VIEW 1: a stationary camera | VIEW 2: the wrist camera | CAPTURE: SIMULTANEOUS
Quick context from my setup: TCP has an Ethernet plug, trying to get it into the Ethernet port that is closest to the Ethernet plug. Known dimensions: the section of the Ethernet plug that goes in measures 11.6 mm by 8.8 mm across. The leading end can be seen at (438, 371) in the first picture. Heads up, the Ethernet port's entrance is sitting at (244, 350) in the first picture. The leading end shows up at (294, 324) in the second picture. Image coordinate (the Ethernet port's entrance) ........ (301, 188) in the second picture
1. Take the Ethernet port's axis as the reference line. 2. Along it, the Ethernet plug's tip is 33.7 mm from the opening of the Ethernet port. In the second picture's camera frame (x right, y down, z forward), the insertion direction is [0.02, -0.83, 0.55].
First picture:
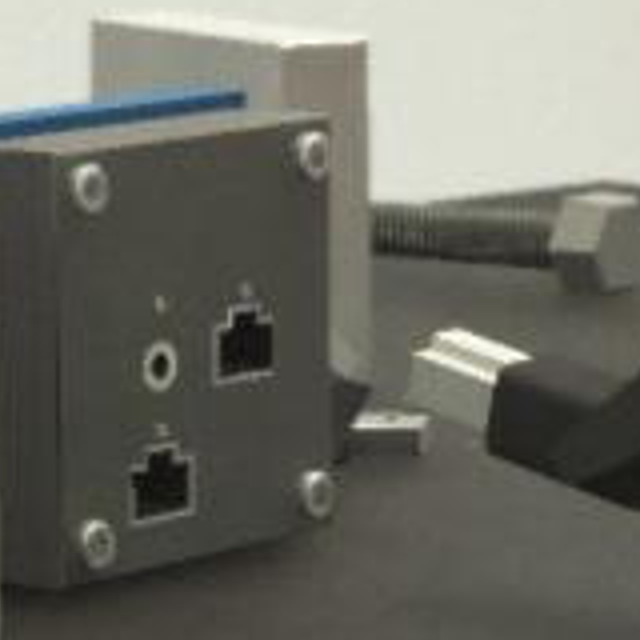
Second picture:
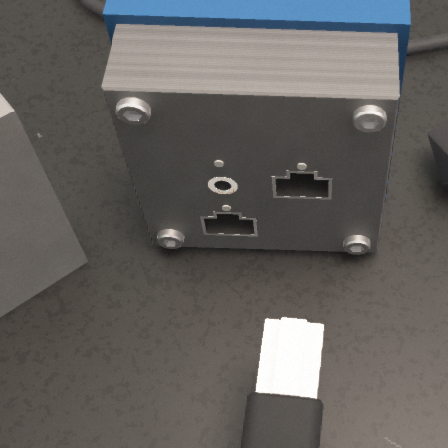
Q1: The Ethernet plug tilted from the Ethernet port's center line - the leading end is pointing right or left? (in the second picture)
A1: Right
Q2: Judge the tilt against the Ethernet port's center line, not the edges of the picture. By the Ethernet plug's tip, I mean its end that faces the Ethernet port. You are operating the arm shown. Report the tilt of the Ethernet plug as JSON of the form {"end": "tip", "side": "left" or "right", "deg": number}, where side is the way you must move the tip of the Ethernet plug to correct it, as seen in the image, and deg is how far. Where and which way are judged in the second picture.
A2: {"end": "tip", "side": "left", "deg": 3}
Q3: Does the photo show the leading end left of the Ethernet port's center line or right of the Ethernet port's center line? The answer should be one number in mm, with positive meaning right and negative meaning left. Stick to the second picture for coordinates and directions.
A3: 0.1
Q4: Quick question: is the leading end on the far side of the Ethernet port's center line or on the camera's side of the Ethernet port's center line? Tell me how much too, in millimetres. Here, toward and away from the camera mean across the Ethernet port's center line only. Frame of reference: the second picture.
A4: 0.0 mm
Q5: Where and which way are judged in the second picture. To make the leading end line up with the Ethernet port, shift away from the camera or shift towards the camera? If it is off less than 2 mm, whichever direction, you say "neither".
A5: neither
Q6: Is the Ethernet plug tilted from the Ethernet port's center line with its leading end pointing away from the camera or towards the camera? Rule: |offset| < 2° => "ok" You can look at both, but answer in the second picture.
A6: Towards
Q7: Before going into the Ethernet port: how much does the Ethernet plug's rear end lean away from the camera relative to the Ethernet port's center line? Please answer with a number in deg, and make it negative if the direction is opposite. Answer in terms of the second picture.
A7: 11
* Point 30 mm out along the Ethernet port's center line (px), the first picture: (416, 368)
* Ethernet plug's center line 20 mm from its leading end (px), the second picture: (283, 426)
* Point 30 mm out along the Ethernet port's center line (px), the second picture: (295, 308)
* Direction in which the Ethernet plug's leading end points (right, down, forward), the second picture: [0.09, -0.92, 0.38]
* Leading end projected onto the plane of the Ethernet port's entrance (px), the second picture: (302, 188)
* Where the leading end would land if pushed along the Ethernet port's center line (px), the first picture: (245, 350)
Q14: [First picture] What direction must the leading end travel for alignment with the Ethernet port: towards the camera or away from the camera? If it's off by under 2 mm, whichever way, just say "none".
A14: none
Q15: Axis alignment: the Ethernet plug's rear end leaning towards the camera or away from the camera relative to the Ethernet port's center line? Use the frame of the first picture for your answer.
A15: Towards
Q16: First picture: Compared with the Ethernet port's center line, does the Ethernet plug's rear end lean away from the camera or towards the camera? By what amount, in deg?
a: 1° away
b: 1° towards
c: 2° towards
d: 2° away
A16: c
